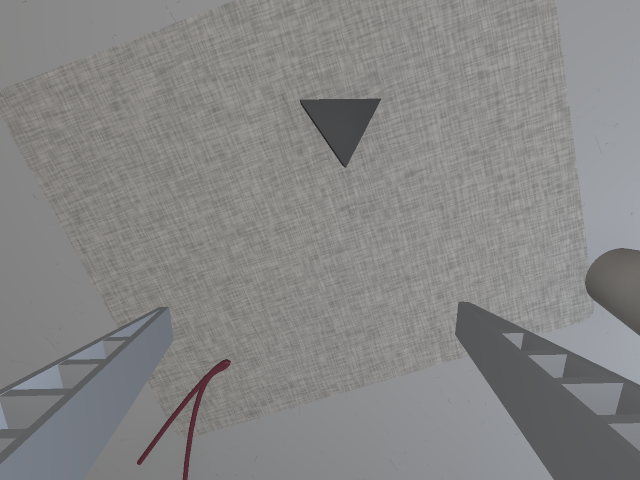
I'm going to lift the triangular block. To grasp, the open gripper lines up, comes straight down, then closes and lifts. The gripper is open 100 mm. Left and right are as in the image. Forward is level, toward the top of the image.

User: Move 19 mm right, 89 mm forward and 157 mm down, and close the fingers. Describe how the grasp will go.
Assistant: It's held firmly, and lifts cleanly.

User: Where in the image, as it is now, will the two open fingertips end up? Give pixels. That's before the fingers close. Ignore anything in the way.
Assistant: [271, 106] and [407, 105]
